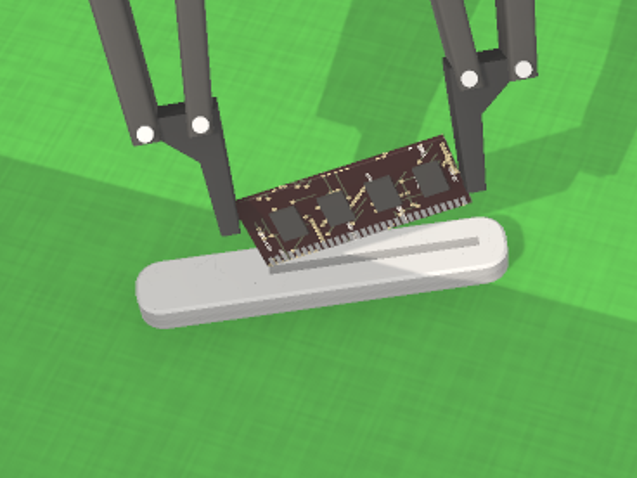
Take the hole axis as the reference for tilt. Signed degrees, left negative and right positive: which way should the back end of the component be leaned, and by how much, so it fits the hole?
+12°

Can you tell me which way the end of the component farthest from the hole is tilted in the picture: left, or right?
Left

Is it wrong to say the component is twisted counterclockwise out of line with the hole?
No

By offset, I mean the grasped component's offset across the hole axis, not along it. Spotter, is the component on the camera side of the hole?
Yes

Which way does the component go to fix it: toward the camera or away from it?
Away from the camera, 12 mm.

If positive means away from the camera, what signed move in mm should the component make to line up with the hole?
+12 mm
